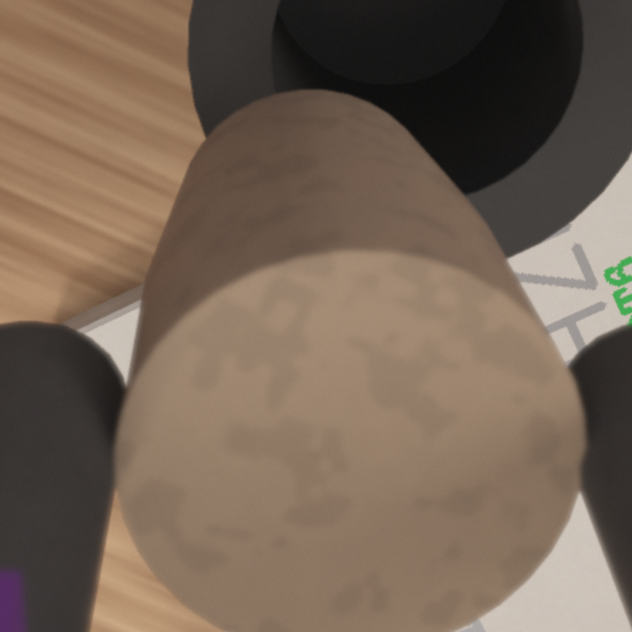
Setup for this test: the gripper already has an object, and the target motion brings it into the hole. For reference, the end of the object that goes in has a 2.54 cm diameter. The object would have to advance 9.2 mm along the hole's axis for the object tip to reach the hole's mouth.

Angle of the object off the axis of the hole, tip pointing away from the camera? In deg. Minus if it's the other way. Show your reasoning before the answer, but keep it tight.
If it were straight, the object would be seen about 20° from end-on
It's seen about 22° from end-on
Its rear end leans 22 - 20 = 2° farther from the camera, so its tip points closer to the camera
=> -2
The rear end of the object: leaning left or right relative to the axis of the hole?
Right
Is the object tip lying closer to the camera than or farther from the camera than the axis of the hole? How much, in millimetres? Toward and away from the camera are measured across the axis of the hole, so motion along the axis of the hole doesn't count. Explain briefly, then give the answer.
Tip at (307, 216), hole at (426, 53)
Gap along the axis ≈ 9.2 mm
Pushed straight in, it lands at (304, 180)
Its miss has a component of 95.9 px farther from the camera
Scale that way ≈ 11.58 px/mm
Offset = 95.9 / 11.58 = 8.3 mm
=> Farther, 8.3 mm
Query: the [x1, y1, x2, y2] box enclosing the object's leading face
[178, 90, 436, 332]
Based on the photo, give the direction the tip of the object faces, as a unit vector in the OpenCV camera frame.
[-0.04, -0.47, 0.88]
